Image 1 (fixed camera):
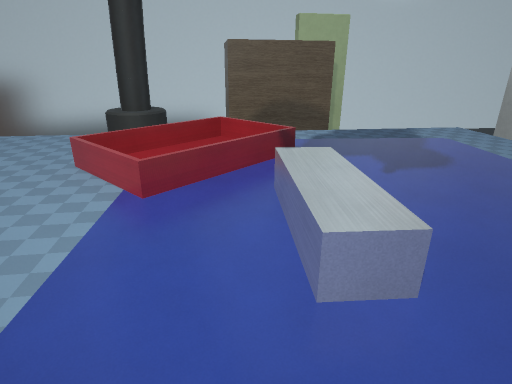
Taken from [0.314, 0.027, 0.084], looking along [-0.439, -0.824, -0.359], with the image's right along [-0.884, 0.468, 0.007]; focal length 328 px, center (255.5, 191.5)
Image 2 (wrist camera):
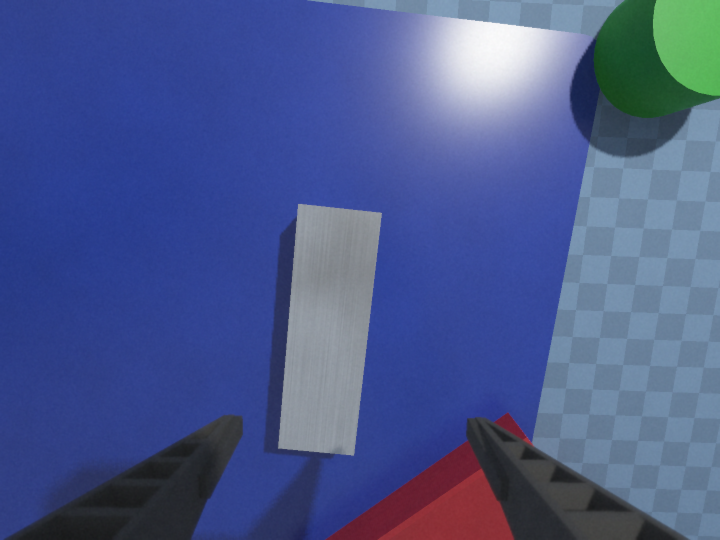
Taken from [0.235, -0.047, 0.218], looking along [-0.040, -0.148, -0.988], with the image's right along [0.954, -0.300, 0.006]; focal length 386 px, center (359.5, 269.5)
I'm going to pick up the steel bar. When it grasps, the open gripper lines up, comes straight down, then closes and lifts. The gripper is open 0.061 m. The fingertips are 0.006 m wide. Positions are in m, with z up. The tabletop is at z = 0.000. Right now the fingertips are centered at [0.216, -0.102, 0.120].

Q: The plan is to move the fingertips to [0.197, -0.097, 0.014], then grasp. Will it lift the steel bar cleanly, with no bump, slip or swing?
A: Yes
